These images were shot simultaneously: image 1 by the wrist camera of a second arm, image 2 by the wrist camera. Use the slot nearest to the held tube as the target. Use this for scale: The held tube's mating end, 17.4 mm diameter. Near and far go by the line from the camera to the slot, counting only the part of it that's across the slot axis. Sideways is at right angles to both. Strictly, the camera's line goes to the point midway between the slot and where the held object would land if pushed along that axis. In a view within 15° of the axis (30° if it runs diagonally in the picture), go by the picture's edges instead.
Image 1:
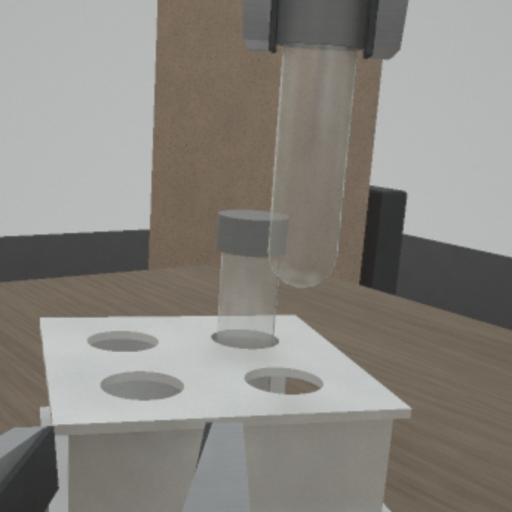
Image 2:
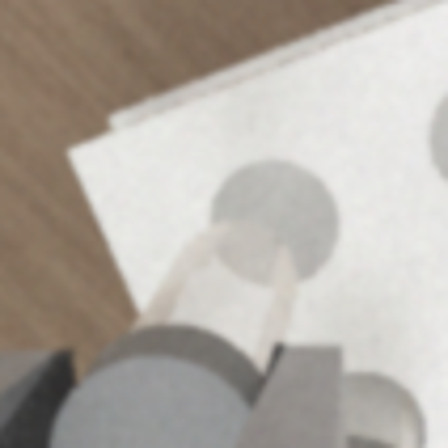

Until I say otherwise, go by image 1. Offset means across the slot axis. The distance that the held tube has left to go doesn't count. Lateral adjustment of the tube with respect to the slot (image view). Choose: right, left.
Left
